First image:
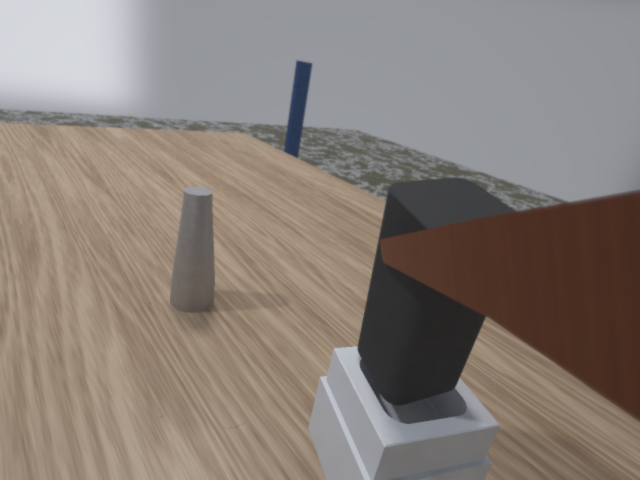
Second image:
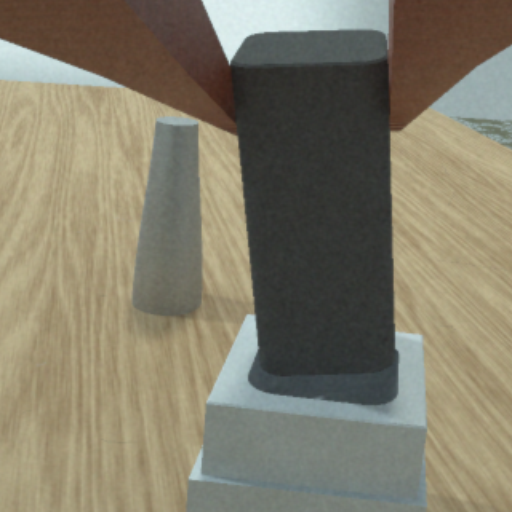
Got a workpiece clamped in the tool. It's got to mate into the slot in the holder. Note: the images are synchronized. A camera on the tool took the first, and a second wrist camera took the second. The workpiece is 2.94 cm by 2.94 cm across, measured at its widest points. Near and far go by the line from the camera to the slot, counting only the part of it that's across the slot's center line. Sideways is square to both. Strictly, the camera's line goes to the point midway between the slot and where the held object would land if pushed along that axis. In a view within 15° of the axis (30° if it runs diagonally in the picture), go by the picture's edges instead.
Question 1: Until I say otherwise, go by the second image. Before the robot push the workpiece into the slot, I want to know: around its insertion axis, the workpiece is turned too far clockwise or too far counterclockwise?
Too far counterclockwise

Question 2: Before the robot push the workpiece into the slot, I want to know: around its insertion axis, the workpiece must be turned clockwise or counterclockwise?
Clockwise

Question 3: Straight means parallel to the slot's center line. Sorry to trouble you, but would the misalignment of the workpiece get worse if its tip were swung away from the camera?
Yes

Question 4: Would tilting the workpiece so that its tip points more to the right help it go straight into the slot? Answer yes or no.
no

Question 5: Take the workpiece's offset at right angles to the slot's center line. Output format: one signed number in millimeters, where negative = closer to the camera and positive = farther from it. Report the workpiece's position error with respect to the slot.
5.7

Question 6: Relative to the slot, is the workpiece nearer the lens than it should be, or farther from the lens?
Farther

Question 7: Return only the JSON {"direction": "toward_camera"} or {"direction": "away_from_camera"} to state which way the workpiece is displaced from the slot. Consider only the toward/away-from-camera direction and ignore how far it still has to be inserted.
{"direction": "away_from_camera"}
